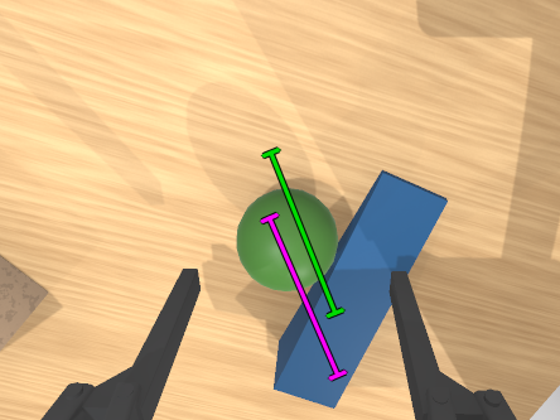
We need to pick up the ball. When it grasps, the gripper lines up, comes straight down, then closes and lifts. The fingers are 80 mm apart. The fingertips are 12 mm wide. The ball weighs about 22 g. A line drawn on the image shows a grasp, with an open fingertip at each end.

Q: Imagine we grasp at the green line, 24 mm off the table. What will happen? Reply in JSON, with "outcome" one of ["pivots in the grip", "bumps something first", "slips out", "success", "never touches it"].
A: {"outcome": "success"}
